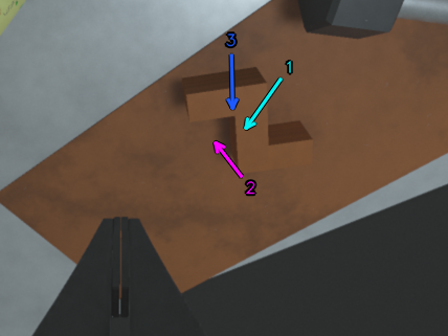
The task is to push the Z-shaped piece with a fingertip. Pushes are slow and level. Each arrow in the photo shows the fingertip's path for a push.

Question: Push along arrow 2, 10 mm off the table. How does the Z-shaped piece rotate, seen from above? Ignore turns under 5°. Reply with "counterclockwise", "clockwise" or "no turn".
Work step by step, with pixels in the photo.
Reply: The push goes from (241, 176) to (215, 142).
In the photo, it goes mostly up.
The center of mass is at (247, 121).
The push's line passes left of the center of mass.
Pushing up, left of the center of mass, turns it clockwise.
Answer: clockwise
